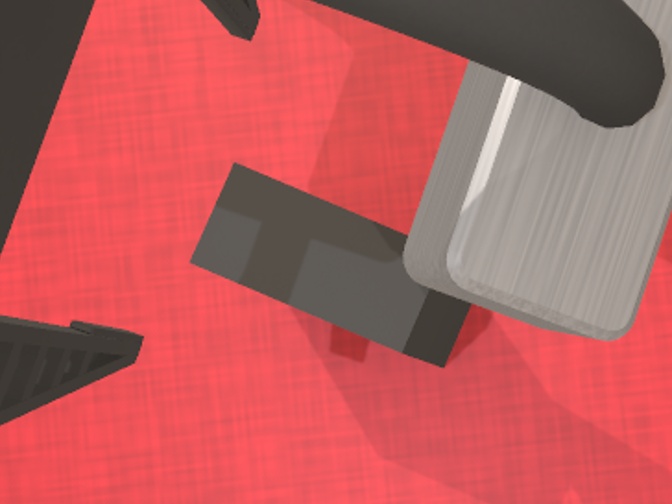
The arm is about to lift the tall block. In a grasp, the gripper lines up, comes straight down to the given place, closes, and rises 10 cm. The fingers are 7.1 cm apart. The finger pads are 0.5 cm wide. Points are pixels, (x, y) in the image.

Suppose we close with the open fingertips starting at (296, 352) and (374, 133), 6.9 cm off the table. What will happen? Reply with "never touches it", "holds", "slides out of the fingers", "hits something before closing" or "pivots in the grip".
holds
